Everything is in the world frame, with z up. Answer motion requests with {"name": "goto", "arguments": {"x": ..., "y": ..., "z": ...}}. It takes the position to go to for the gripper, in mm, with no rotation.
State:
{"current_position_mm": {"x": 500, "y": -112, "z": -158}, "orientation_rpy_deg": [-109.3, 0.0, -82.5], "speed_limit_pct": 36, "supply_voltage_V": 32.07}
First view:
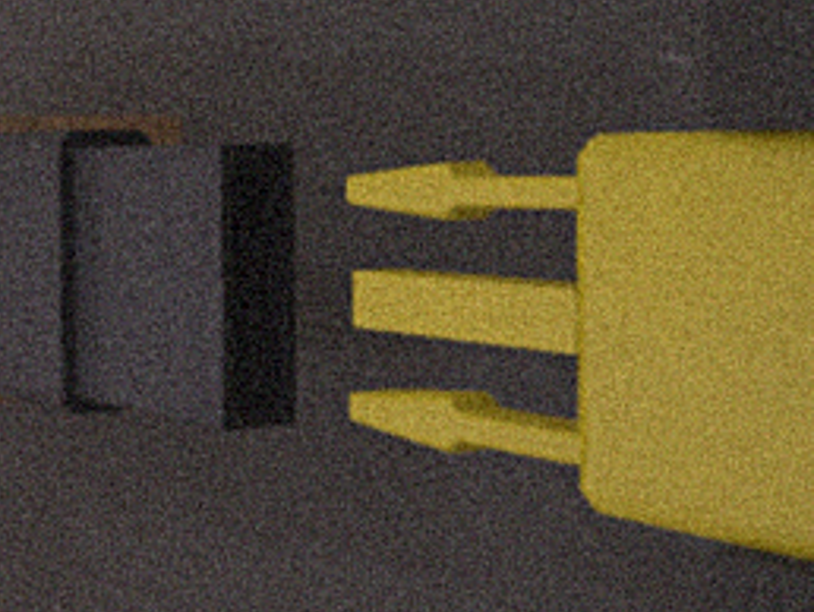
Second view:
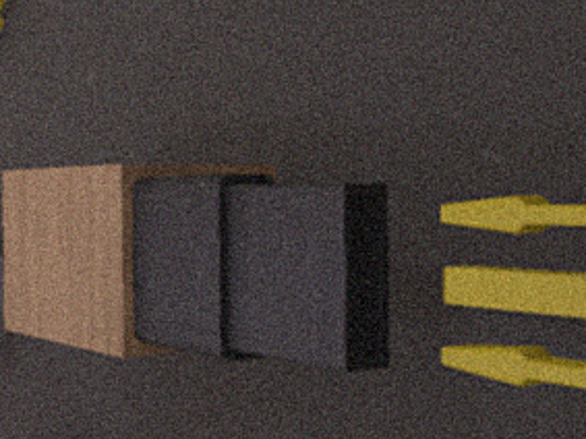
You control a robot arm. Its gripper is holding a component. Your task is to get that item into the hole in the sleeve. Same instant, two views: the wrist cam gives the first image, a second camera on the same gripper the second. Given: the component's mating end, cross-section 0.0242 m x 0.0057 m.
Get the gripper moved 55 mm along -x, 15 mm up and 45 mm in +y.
{"name": "goto", "arguments": {"x": 445, "y": -67, "z": -143}}
